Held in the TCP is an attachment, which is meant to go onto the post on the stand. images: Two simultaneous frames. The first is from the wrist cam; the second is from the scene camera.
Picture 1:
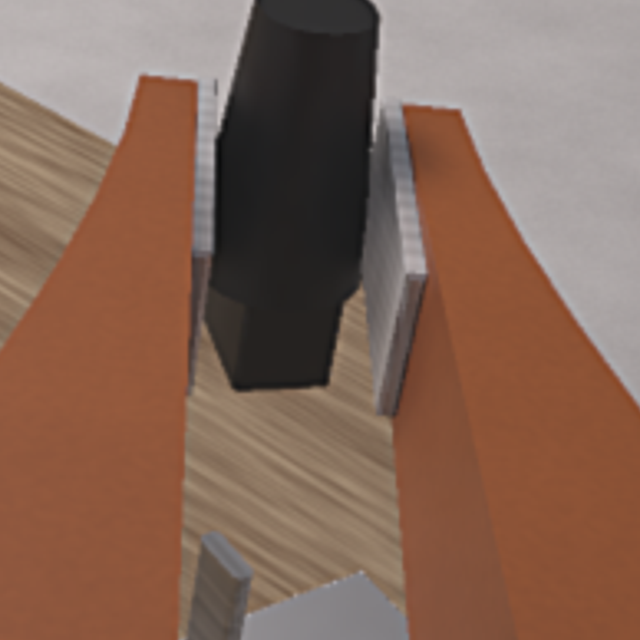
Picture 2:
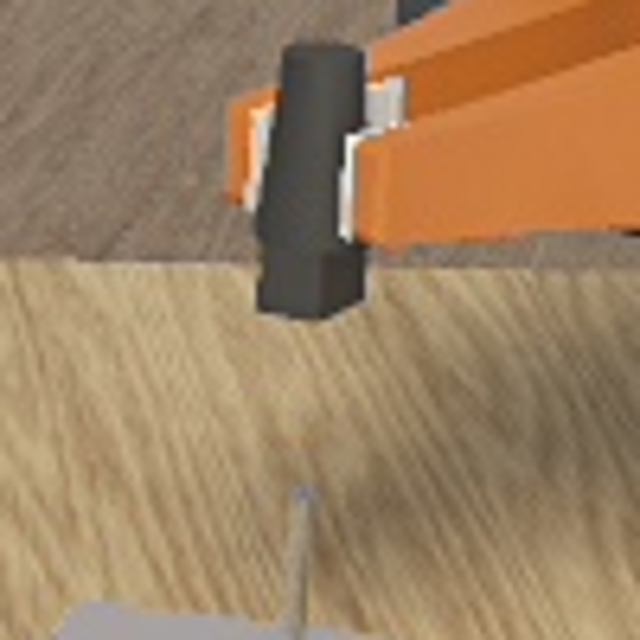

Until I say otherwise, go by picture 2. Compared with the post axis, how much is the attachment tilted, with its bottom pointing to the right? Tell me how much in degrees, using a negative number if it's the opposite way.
0
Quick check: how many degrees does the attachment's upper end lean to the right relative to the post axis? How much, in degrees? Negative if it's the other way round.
0
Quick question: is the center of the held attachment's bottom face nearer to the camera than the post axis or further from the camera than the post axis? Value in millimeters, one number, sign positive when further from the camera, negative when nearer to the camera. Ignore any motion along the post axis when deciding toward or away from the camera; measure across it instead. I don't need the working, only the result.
0
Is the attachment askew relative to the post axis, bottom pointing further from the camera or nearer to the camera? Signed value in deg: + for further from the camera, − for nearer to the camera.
0
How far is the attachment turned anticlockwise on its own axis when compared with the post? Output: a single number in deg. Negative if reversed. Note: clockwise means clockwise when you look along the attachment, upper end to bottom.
-19
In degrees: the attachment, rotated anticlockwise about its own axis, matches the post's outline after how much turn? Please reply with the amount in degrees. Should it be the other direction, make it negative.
19
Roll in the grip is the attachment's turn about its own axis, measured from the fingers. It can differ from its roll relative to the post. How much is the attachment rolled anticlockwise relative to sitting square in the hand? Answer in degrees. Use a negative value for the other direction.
15
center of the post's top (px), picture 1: (227, 554)
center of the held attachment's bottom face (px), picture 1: (261, 346)
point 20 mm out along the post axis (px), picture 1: (254, 392)
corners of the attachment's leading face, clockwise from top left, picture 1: (195, 306), (287, 302), (330, 389), (232, 394)
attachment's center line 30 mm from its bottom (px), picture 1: (311, 42)
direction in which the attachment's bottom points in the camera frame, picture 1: [-0.10, 0.81, 0.57]
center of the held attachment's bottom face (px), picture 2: (310, 306)
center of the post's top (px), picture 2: (301, 494)
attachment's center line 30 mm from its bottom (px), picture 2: (322, 76)
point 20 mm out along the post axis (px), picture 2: (309, 344)
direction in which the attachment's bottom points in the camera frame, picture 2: [-0.01, 0.98, 0.21]
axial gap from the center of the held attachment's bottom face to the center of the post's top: 25 mm
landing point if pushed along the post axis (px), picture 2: (300, 494)
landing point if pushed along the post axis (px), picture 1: (226, 553)
